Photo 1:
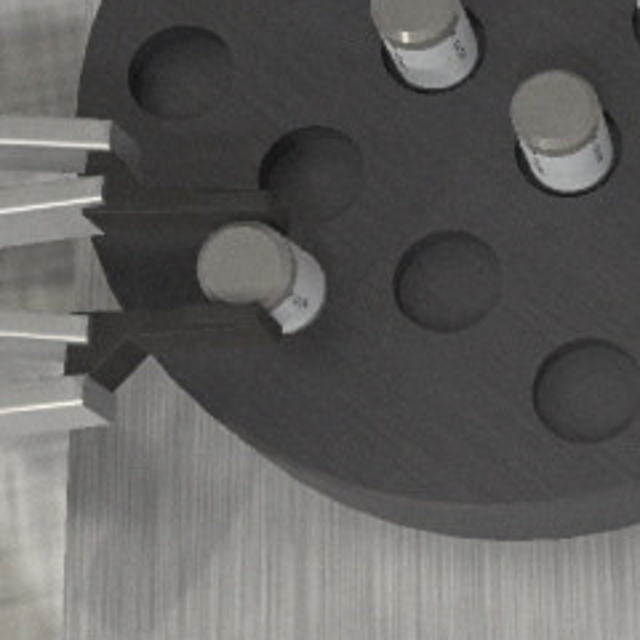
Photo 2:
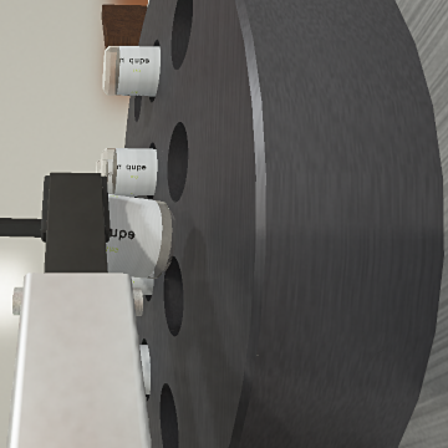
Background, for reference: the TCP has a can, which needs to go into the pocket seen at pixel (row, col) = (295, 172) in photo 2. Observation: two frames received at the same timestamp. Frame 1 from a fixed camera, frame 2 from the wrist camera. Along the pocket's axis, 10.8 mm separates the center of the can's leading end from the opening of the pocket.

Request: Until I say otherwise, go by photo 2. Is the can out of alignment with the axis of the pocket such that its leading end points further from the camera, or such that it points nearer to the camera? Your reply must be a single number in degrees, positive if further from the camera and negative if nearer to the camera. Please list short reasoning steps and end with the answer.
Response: If it were straight, the can would be seen about 77° from end-on
It's seen about 69° from end-on
Its rear end leans 77 - 69 = 8° nearer to the camera, so its leading end points further from the camera
Final answer: 8
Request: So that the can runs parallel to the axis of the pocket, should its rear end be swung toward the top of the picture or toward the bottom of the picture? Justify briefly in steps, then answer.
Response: Leading end at (163, 240)
10 mm back along its center line: (130, 236)
If it were straight, that would be at (129, 239)
The difference has a component of 2.8 px toward the top of the picture
At about 3.43 px/mm, that's 2.8 / 3.43 = 0.8 mm
Its rear end leans asin(0.8 / 10) = 5° that way, so its leading end points toward the bottom of the picture
Final answer: down
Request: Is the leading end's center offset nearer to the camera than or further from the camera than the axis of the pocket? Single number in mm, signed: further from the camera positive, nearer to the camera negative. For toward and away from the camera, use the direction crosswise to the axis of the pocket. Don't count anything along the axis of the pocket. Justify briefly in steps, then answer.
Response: Photo 2: leading end at (163, 240), pocket at (172, 295)
Photo 1: leading end at (285, 291), pocket at (312, 175)
Let g be the gap along the axis, d the offset away from photo 2's camera, and s the offset downward in photo 2
s ≈ -17.6 mm
In photo 2 it looks 2.3 mm out along the axis: 0.97 g + 0.24 d + 0.01 s = 2.3
In photo 1 it looks -22.9 mm across the axis (right is positive): 0.91 d - 0.42 s = -22.9
Solving: g = 10.8 mm, d = -33.3 mm
Final answer: -33.3
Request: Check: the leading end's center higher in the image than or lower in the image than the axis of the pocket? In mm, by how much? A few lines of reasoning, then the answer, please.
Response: Leading end at (163, 240), pocket at (172, 295)
Gap along the axis ≈ 10.8 mm
Pushed straight in, it lands at (200, 241)
Its miss has a component of 53.6 px toward the top of the picture
Scale that way ≈ 3.05 px/mm
Offset = 53.6 / 3.05 = 17.6 mm
Final answer: higher, 17.6 mm
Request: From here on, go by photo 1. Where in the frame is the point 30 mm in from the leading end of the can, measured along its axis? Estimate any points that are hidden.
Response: (244, 266)
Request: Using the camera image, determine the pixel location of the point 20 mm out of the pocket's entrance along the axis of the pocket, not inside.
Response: (288, 142)
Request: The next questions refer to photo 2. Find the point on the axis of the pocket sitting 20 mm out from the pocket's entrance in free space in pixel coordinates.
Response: (118, 293)
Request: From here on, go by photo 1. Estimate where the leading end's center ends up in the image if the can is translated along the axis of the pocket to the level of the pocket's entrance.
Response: (299, 306)
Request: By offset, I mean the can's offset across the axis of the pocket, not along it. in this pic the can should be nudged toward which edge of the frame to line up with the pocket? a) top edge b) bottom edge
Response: a
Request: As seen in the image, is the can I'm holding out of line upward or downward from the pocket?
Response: downward
